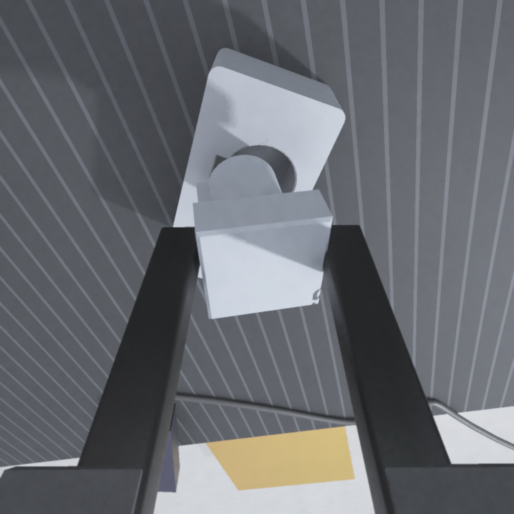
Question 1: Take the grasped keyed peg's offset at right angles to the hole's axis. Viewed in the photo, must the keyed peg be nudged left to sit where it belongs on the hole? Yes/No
No
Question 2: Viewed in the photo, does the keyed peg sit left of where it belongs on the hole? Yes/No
Yes
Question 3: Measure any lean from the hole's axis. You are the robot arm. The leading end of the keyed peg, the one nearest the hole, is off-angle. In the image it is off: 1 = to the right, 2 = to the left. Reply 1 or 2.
2
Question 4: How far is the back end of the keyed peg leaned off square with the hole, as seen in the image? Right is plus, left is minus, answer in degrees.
10°
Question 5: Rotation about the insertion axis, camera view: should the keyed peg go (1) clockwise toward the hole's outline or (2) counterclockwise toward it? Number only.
1
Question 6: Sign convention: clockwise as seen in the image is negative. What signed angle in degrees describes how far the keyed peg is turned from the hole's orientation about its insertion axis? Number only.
19
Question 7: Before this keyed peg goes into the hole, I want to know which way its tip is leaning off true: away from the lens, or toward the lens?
Toward the lens
